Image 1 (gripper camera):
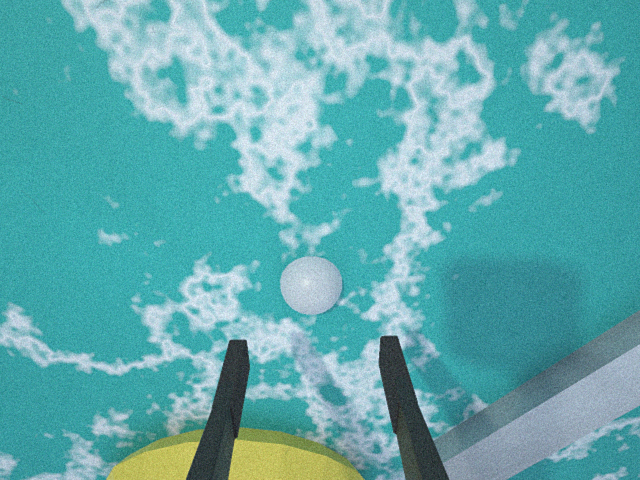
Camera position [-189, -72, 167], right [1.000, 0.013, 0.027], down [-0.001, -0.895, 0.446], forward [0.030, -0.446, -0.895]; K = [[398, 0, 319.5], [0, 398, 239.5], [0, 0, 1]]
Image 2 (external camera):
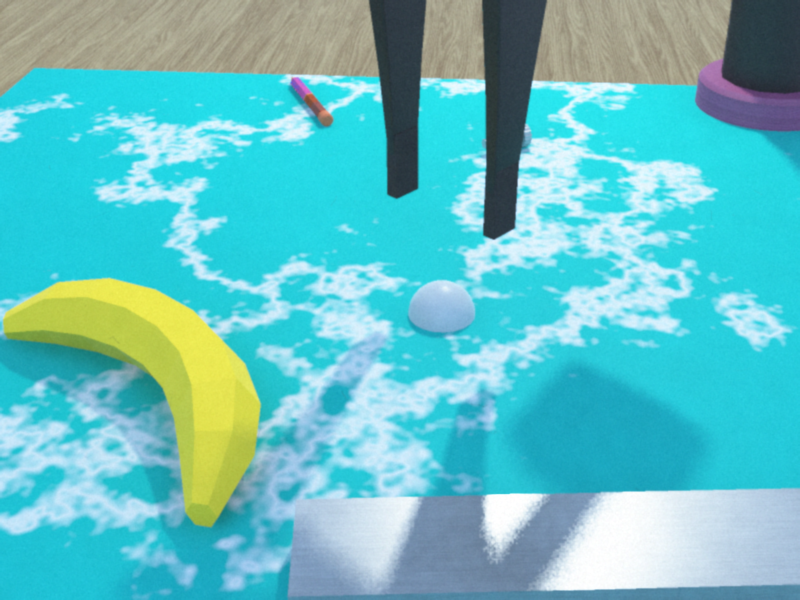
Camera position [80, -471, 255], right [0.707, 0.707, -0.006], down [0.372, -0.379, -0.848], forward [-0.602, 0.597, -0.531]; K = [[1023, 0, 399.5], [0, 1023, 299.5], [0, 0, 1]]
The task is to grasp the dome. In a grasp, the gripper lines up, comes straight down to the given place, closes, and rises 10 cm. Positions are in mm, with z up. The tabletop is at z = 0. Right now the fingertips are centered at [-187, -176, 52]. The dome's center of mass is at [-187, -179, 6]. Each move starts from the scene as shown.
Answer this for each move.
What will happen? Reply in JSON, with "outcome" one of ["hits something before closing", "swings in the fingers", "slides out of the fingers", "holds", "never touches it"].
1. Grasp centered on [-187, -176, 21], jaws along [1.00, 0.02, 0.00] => {"outcome": "never touches it"}
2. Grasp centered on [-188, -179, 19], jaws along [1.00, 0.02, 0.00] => {"outcome": "never touches it"}
